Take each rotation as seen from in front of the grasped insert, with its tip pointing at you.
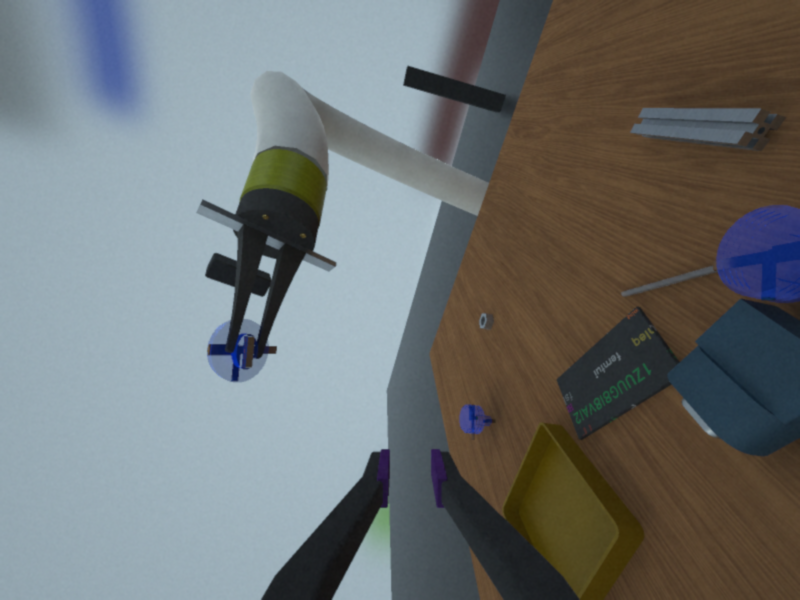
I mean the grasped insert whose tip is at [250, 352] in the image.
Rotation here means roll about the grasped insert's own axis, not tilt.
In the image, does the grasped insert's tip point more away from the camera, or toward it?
Toward
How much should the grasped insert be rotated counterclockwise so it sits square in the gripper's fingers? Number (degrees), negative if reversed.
-14
